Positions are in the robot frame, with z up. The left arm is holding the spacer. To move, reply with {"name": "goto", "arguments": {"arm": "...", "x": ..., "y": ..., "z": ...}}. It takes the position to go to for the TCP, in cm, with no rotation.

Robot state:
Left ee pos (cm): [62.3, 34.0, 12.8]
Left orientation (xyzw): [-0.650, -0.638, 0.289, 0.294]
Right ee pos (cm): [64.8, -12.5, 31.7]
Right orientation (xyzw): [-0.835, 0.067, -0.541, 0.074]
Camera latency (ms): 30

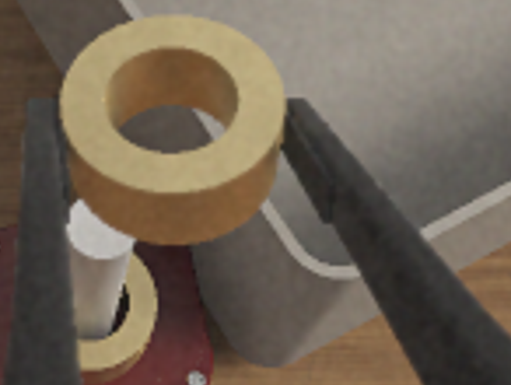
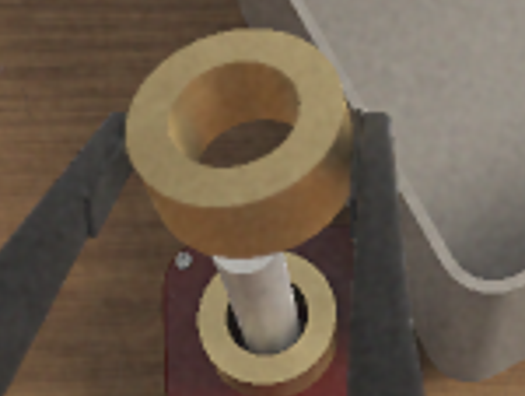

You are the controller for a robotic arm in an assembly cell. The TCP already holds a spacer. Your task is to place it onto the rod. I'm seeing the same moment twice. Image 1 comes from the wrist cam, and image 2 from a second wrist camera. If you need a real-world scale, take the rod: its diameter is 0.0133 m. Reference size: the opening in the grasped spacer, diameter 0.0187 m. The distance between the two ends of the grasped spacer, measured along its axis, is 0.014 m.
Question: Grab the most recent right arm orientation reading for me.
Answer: [-0.835, 0.067, -0.541, 0.074]
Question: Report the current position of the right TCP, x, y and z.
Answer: [64.8, -12.5, 31.7]
